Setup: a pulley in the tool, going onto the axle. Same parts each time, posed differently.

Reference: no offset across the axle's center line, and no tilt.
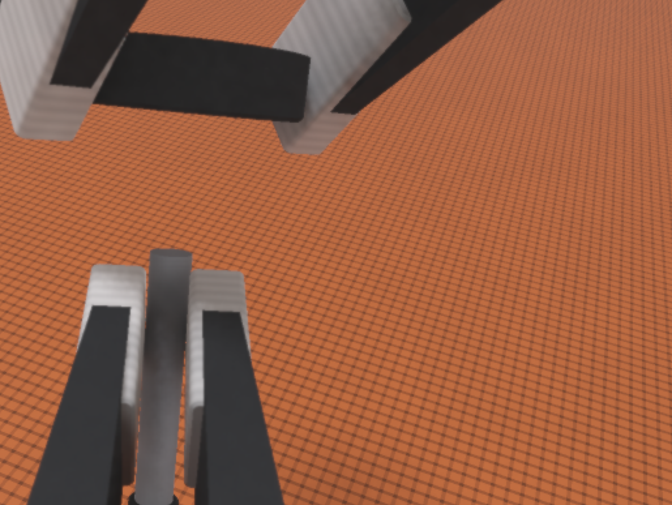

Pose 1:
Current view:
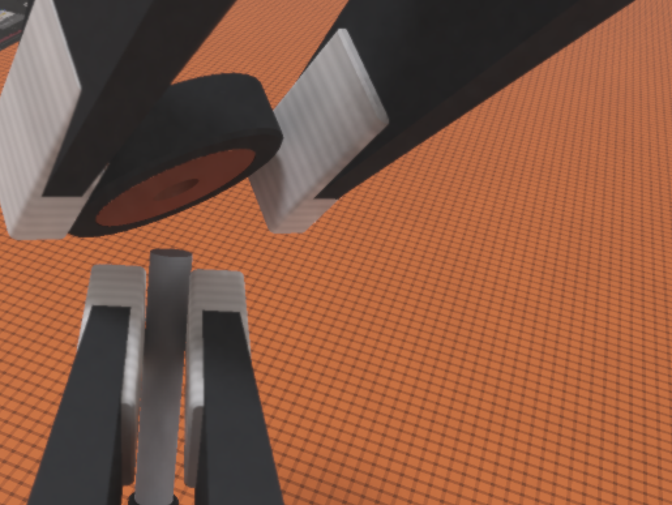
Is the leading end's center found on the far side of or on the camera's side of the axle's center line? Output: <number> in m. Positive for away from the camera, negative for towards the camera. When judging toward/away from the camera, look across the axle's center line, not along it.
-0.0001

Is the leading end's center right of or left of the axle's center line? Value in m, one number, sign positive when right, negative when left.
0.0000

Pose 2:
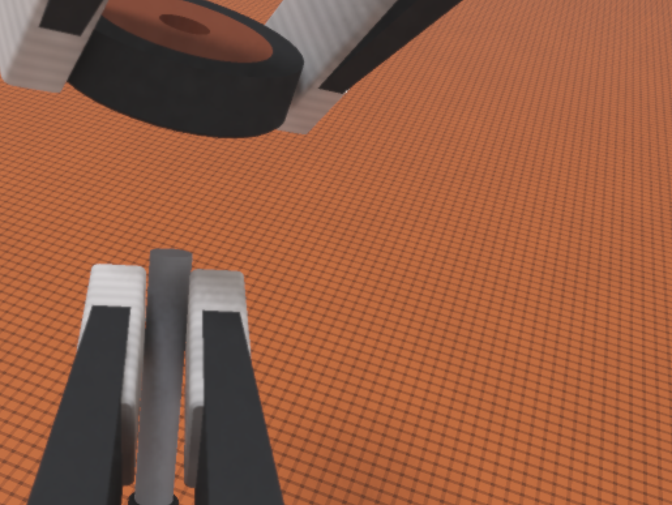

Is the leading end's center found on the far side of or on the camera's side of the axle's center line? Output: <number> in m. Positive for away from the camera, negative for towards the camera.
+0.0039

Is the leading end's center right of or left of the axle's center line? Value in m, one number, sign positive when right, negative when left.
-0.0023

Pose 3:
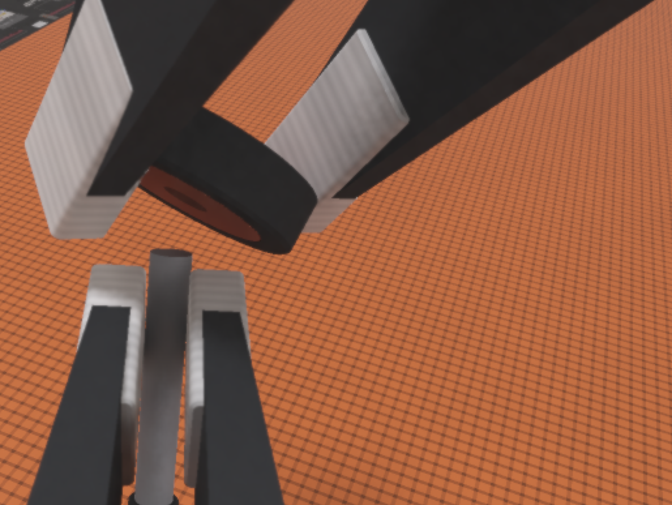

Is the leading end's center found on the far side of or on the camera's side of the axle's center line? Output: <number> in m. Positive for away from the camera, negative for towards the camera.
-0.0003

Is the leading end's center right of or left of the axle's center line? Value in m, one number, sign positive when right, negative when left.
+0.0019

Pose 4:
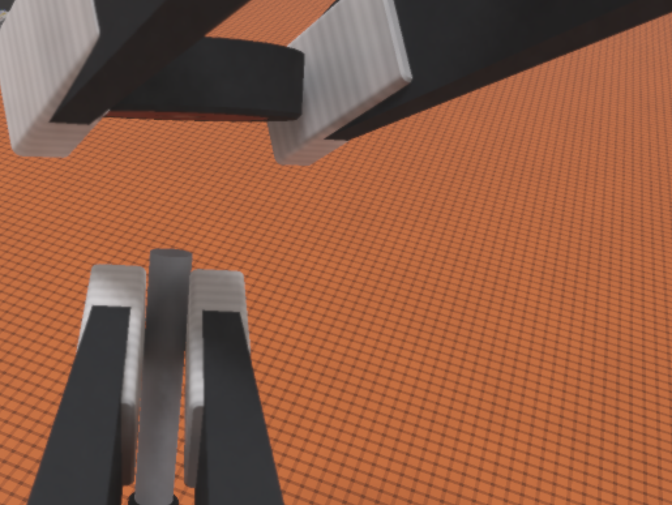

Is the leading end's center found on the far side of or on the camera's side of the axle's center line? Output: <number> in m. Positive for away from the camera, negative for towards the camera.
+0.0014

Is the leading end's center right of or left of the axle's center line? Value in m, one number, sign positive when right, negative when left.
-0.0001
